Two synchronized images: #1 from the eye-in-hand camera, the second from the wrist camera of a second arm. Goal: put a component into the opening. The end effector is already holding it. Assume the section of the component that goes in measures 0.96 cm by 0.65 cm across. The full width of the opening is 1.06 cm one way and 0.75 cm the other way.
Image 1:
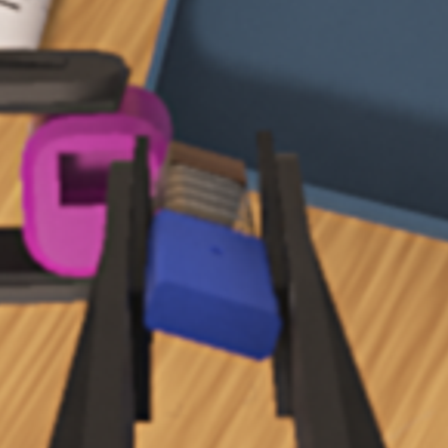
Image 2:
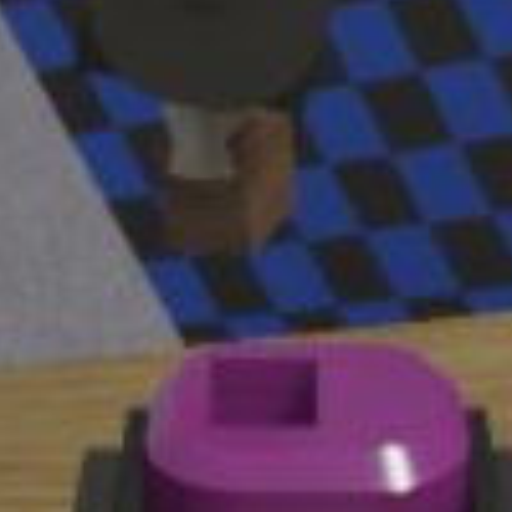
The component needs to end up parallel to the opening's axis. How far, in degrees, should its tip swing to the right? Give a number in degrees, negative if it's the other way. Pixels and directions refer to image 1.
0
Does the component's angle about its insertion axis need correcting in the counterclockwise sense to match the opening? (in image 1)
Yes.
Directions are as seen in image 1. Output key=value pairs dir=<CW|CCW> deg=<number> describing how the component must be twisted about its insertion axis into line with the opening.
dir=CCW deg=19
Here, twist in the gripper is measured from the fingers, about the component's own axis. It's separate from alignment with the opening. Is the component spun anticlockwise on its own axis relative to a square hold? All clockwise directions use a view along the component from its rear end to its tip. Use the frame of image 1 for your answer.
no
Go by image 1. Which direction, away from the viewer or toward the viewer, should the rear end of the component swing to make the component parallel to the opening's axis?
away
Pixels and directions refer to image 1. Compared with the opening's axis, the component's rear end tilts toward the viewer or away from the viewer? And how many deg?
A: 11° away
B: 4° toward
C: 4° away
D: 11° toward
B
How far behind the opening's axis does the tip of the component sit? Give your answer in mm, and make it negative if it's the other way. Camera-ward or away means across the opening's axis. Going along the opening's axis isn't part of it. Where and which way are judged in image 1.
-3.2
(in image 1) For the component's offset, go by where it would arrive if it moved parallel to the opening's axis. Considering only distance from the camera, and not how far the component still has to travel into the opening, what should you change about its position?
Move it farther from the camera
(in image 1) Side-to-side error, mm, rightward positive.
12.9 mm
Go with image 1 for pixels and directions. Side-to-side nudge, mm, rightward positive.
-12.9 mm
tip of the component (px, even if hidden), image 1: (199,174)
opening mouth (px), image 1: (98,178)
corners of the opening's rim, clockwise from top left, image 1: (56,152), (137,149), (140,204), (59,207)
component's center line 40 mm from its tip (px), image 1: (210,290)
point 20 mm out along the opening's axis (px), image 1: (91,239)
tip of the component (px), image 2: (232,228)
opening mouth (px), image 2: (262,391)
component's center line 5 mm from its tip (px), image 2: (227,164)
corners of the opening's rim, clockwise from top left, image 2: (210,357), (316,357), (317,427), (205,427)
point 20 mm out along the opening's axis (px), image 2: (261,117)
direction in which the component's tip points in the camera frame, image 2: [0.07, 0.97, 0.24]
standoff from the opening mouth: 6.5 mm
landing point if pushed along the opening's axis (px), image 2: (233,310)
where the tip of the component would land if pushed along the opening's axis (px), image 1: (198,157)
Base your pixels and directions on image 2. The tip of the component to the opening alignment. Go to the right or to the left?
right
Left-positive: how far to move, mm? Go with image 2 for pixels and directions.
-2.0 mm
